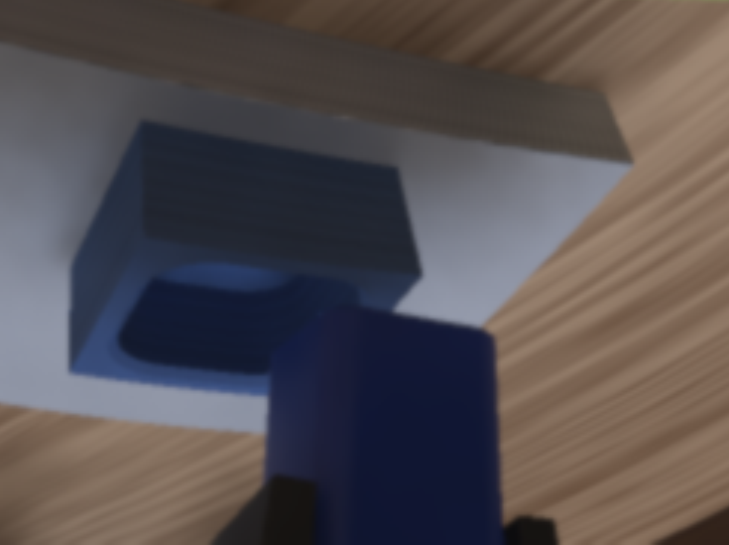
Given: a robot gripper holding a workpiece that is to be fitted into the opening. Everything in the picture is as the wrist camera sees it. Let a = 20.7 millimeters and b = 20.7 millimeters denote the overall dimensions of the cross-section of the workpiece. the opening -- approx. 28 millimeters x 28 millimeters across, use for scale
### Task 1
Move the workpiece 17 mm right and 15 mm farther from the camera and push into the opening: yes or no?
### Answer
No. That move goes the wrong way. Tilt the workpiece's rear end 11° right and 7° closer to the camera, pivoting on its tip. Move the workpiece 17 mm left and 15 mm farther from the camera. Then push it straight in.
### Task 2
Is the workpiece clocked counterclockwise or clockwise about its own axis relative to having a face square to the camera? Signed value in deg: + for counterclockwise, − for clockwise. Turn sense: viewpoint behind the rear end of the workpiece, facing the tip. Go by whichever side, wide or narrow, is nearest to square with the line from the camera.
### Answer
-26
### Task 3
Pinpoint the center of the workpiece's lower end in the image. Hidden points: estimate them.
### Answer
(381, 345)
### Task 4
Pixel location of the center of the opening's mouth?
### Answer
(237, 331)
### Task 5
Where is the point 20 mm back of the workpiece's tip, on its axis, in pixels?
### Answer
(378, 515)
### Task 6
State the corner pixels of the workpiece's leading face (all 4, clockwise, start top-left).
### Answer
(269, 355), (336, 300), (500, 330), (417, 381)
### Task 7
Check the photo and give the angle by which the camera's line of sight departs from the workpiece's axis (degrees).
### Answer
69°
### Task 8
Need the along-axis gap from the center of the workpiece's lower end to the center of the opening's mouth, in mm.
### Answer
13 mm
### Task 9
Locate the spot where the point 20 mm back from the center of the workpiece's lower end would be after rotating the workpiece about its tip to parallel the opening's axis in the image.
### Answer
(414, 506)
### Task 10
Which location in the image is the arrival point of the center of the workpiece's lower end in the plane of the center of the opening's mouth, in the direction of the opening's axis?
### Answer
(362, 254)
